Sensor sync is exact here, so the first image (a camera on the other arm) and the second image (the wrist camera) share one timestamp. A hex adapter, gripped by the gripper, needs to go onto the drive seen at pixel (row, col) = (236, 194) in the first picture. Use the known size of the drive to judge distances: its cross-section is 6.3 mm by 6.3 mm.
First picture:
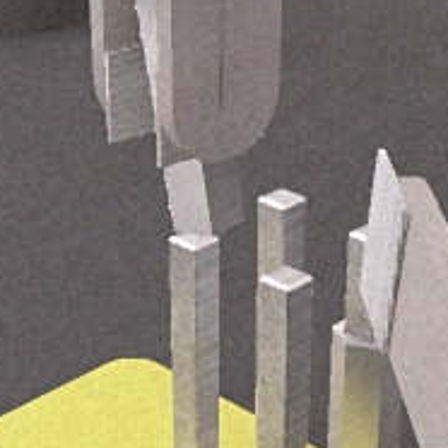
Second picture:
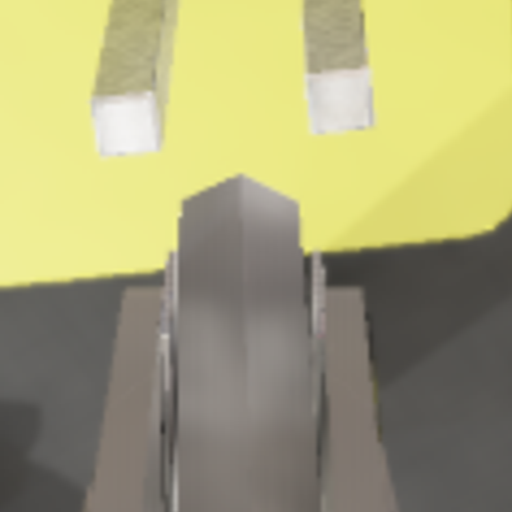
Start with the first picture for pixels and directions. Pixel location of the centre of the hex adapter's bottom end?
[207, 216]

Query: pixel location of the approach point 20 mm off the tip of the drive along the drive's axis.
[193, 128]

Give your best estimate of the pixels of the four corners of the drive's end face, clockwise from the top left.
[172, 236], [194, 226], [216, 235], [194, 245]

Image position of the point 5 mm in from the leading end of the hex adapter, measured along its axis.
[203, 190]

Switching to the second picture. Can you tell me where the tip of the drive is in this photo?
[126, 127]

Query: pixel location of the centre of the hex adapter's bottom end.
[238, 226]

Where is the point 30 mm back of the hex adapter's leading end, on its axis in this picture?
[245, 448]

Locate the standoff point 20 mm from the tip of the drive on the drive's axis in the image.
[111, 221]

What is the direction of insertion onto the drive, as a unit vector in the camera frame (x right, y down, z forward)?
[-0.01, -0.52, 0.85]

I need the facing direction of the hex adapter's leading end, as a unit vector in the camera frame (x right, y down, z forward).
[-0.04, -0.66, 0.75]

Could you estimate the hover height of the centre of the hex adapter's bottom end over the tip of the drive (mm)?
9.5 mm

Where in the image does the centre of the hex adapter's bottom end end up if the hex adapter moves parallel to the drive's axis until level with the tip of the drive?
[239, 182]

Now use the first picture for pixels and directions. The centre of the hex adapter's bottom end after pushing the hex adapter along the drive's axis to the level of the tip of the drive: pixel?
[207, 268]

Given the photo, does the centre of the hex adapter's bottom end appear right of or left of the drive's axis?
right

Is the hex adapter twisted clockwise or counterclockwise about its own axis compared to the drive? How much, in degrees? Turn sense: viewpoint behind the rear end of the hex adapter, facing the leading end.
clockwise, 8.8°

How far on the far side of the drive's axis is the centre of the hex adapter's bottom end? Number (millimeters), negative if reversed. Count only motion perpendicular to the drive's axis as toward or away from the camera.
-12.2

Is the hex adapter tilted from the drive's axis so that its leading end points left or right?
right

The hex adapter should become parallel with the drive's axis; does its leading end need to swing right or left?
left

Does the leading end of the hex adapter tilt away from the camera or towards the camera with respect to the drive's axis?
away

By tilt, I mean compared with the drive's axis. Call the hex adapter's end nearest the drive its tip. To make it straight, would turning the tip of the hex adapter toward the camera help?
Yes
